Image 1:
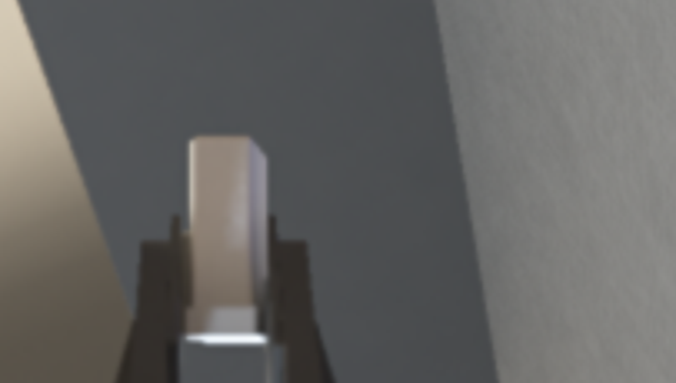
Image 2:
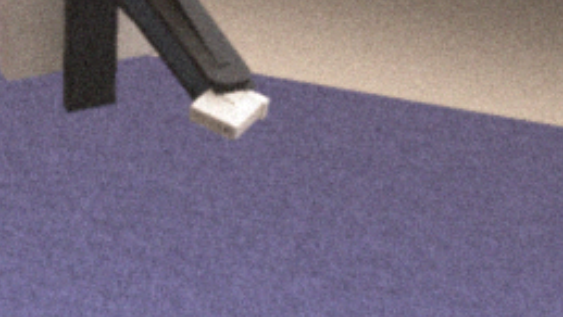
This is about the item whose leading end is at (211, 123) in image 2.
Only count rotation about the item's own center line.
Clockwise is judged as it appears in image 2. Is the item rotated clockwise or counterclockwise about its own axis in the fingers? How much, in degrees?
7° clockwise
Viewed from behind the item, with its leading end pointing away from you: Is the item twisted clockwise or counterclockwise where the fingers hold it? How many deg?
7° counterclockwise
